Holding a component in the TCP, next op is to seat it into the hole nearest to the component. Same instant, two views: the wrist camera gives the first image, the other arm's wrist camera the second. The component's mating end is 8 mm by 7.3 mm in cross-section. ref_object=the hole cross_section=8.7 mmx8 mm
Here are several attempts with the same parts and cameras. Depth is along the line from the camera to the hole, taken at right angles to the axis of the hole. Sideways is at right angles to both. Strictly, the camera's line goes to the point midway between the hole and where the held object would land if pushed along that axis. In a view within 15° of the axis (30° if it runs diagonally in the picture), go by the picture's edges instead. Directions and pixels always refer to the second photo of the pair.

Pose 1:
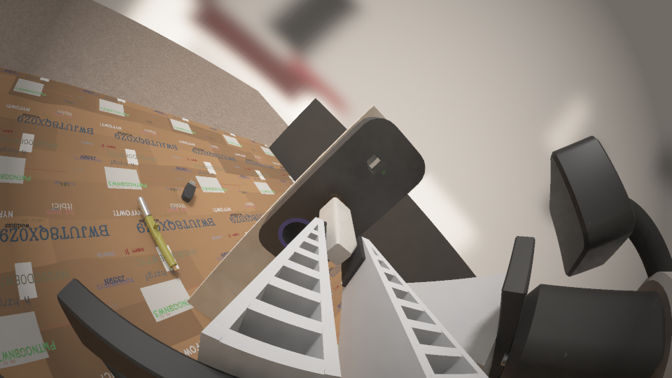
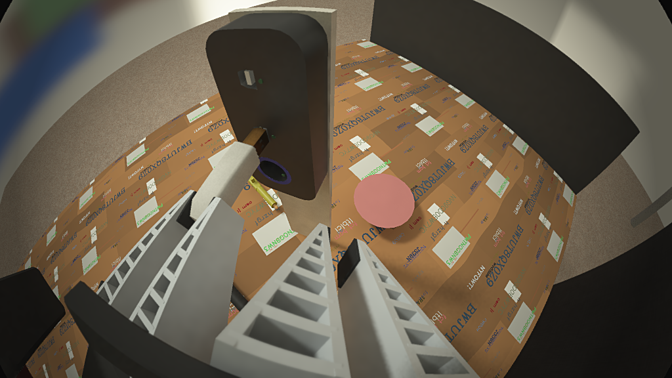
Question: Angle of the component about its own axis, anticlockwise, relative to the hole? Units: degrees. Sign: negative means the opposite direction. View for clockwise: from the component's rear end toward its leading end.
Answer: 0
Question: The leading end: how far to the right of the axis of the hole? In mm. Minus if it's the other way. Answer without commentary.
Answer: 0.0
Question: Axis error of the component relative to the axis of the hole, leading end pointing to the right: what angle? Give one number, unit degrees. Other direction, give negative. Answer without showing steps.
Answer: 0
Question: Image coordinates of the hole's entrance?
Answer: (261, 133)

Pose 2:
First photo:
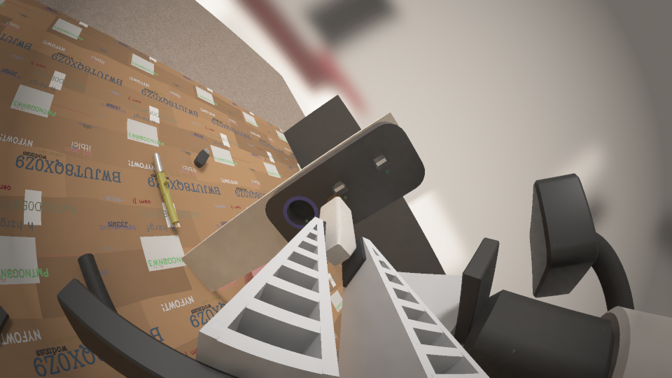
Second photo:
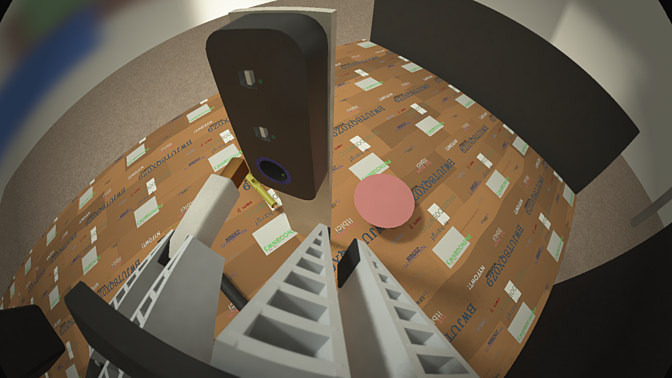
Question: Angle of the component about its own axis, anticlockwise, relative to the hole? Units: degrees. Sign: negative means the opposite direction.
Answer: 3
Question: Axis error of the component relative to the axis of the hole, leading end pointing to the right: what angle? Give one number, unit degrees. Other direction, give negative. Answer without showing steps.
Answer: -1
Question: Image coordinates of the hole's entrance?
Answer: (261, 133)

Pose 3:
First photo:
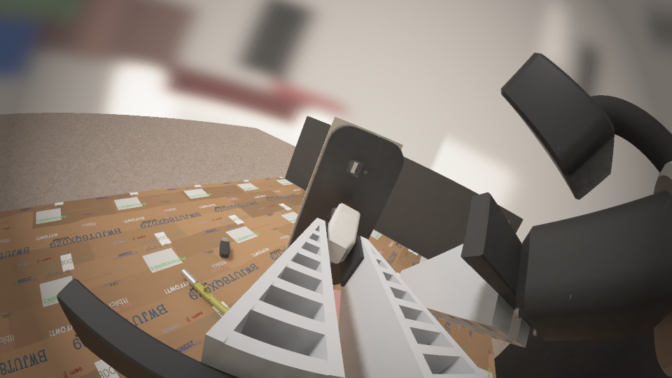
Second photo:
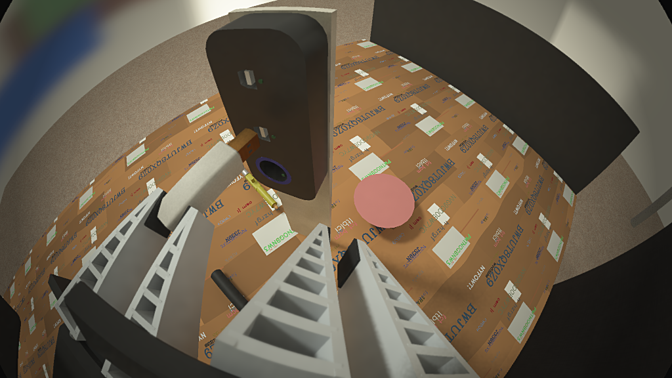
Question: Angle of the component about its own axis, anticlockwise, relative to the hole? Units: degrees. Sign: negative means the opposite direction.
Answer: -6
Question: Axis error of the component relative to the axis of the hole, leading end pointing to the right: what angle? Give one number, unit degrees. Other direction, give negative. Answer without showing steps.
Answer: 9
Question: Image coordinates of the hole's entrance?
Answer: (261, 133)

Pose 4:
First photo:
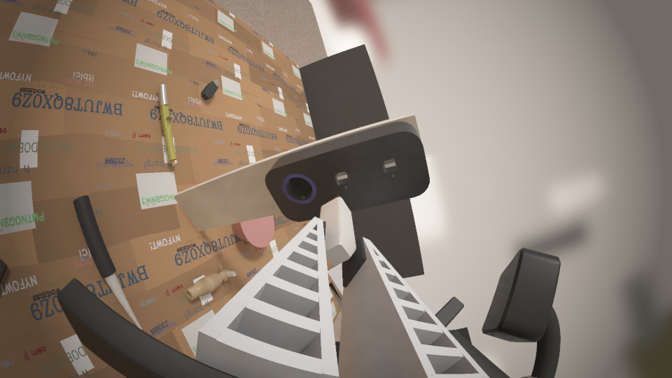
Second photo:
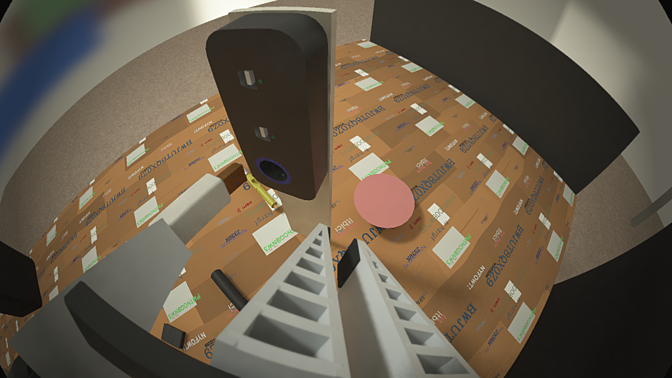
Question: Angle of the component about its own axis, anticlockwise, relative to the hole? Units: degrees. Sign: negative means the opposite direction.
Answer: 11
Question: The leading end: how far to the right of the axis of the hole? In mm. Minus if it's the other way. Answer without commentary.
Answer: 2.0
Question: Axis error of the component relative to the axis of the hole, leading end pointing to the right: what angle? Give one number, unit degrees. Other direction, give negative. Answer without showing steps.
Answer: 15
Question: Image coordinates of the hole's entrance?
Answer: (261, 133)

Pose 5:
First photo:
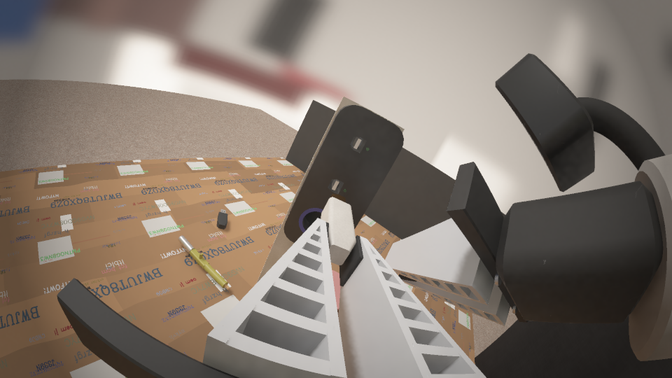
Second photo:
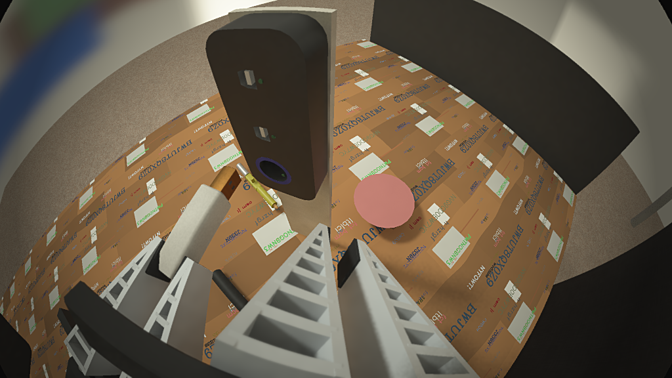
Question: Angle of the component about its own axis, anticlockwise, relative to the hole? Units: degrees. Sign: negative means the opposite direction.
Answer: 0
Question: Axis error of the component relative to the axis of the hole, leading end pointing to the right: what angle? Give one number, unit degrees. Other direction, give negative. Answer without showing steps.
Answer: 0
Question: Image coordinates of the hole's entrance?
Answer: (261, 133)

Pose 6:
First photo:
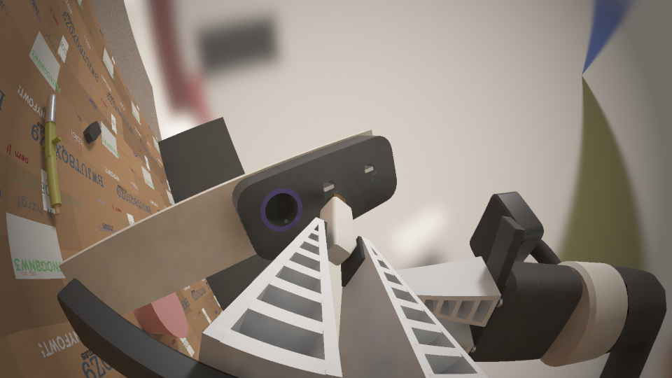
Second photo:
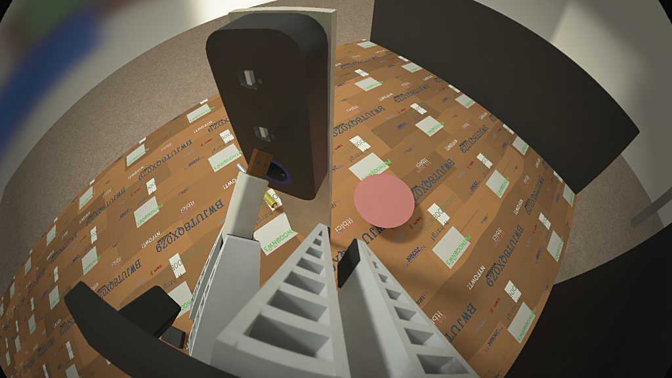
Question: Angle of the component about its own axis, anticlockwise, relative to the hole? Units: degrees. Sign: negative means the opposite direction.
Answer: 36
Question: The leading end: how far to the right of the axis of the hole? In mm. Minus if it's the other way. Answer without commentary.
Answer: 5.3
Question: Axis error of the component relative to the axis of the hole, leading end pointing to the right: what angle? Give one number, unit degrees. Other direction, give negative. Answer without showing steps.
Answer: -17
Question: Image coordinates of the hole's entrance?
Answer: (261, 133)
